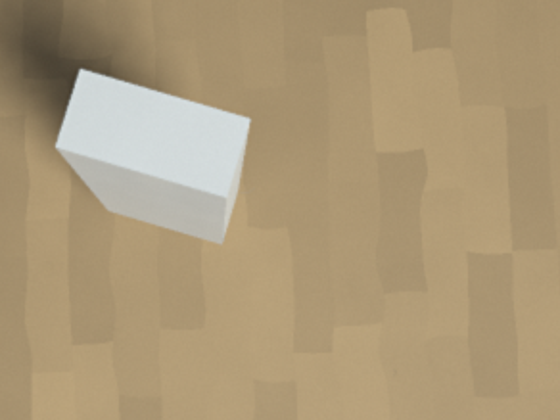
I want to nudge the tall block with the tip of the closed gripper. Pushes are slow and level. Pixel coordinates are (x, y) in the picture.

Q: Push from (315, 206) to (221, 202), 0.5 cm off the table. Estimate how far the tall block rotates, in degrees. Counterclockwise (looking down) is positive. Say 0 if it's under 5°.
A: 0
